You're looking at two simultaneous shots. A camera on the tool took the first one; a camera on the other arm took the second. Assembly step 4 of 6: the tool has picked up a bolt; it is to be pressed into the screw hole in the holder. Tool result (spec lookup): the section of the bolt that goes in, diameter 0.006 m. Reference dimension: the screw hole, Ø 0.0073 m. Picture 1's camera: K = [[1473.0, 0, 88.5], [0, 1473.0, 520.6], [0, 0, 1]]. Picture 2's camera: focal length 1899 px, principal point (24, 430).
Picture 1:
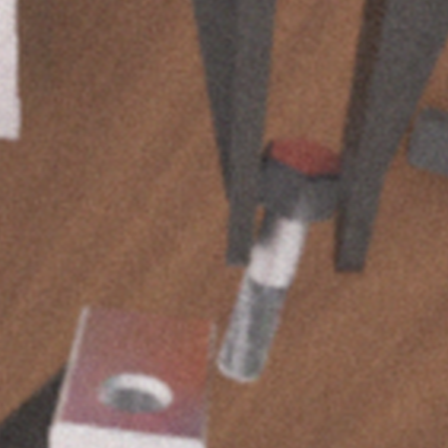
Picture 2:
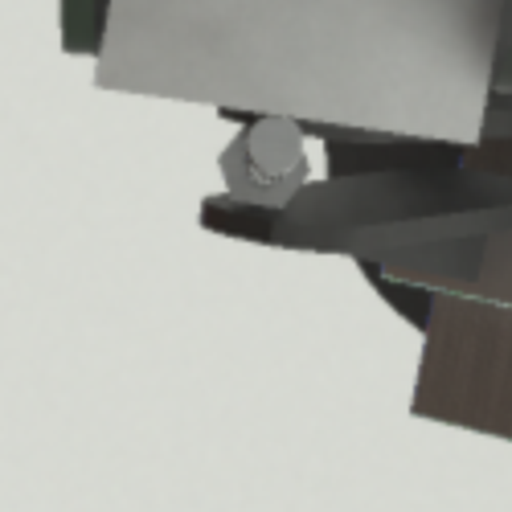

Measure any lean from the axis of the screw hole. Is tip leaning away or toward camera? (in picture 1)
away
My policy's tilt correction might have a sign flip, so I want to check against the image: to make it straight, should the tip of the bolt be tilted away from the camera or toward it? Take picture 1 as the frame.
The tip should be tilted toward the camera.
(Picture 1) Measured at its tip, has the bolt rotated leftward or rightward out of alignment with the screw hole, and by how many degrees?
Leftward, 7.1°
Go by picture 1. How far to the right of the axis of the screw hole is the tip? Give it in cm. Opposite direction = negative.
1.29
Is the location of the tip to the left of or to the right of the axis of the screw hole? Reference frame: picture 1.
Right
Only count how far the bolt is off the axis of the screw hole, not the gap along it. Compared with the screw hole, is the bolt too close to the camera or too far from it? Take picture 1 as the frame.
Too far
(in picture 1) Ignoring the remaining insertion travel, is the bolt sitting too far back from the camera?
Yes.
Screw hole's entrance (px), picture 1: (134, 393)
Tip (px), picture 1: (239, 367)
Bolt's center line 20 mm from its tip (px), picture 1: (282, 233)
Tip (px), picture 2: (275, 144)
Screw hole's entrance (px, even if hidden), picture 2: (346, 21)
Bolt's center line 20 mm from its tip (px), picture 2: (266, 160)
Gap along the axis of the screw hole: 0.32 cm
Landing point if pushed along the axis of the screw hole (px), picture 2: (278, 146)
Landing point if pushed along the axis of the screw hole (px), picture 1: (236, 389)
